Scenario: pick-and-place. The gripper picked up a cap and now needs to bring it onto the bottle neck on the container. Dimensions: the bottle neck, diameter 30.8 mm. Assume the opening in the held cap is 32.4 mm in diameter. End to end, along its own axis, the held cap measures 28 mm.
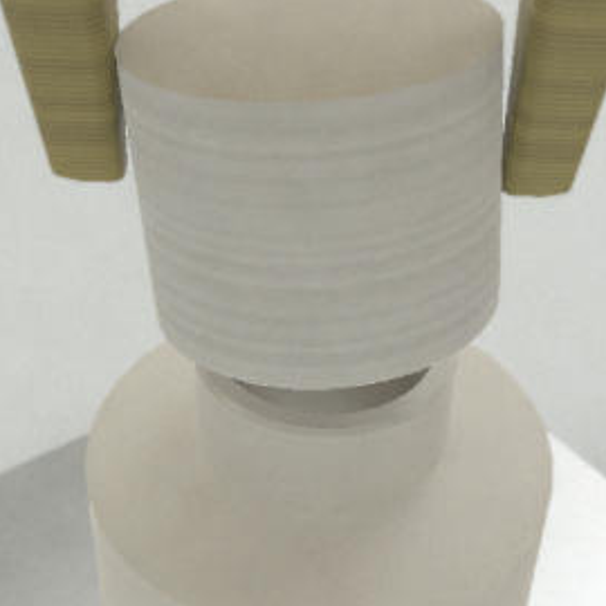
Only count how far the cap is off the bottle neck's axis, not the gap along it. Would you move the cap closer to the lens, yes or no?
No

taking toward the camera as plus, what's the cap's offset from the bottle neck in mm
+9 mm

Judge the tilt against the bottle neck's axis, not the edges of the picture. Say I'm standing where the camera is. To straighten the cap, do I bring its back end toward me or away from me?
Toward

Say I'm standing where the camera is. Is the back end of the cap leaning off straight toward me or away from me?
Away

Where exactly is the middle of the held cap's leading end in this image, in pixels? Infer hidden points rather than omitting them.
(328, 292)

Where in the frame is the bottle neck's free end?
(326, 338)

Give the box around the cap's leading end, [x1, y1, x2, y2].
[158, 214, 498, 390]

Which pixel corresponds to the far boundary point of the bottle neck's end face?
(329, 262)

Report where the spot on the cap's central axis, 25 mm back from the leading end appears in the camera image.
(311, 59)

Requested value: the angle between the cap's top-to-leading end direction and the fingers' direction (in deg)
9°

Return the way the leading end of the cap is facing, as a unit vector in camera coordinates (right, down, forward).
[0.04, 0.85, 0.53]

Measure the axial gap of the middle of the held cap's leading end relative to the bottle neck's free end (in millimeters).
14 mm

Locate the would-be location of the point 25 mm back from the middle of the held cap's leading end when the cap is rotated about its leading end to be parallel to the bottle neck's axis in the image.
(337, 73)

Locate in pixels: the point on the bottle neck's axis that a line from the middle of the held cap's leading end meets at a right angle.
(330, 243)

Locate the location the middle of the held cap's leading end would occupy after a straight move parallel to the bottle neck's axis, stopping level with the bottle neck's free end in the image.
(324, 389)
